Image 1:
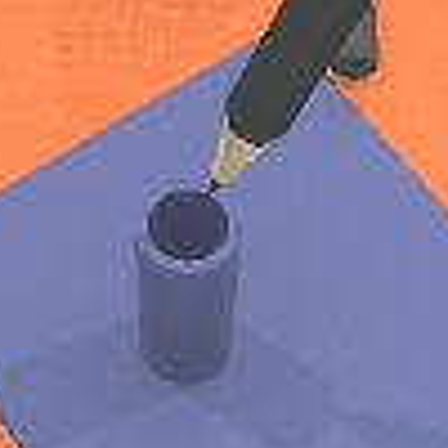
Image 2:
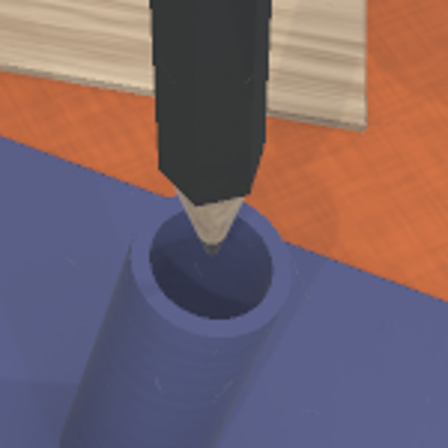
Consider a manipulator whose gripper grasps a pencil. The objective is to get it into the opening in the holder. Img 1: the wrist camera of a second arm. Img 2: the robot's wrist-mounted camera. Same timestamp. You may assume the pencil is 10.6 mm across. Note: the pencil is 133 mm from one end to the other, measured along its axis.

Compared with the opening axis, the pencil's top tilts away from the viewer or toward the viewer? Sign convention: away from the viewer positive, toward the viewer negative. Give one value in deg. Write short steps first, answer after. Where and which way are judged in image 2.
Leading end at (212, 251)
30 mm back along its center line: (211, 129)
If it were straight, that would be at (280, 89)
The difference has a component of 57.0 px toward the viewer
At about 8.36 px/mm, that's 57.0 / 8.36 = 6.8 mm
Its top leans asin(6.8 / 30) = 13° that way, so its leading end points away from the viewer
=> -13
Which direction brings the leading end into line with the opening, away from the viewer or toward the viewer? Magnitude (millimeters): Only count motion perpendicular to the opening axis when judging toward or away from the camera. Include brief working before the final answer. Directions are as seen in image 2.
Image 2: leading end at (212, 251), opening at (211, 262)
Image 1: leading end at (210, 191), opening at (187, 224)
Let g be the gap along the axis, d the offset away from image 2's camera, and s the offset to the right in image 2
s ≈ -0.4 mm
In image 2 it looks 1.1 mm out along the axis: 0.55 g + 0.84 d = 1.1
In image 1 it looks 5.6 mm out along the axis: 0.49 g - 0.47 d + 0.74 s = 5.6
Solving: g = 8.2 mm, d = -4.0 mm
=> 4.0 mm away
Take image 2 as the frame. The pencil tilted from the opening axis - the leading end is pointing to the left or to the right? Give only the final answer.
Right
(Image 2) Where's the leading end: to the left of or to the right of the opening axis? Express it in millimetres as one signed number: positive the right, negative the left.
-0.4
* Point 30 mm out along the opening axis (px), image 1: (189, 130)
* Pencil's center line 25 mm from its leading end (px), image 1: (257, 114)
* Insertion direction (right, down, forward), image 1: [-0.02, 0.47, 0.88]
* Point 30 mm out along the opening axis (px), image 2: (277, 108)
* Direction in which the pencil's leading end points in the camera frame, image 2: [-0.01, 0.57, 0.82]
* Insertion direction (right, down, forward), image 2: [-0.23, 0.68, 0.70]
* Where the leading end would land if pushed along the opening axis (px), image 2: (195, 290)
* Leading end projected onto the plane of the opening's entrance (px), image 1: (209, 216)
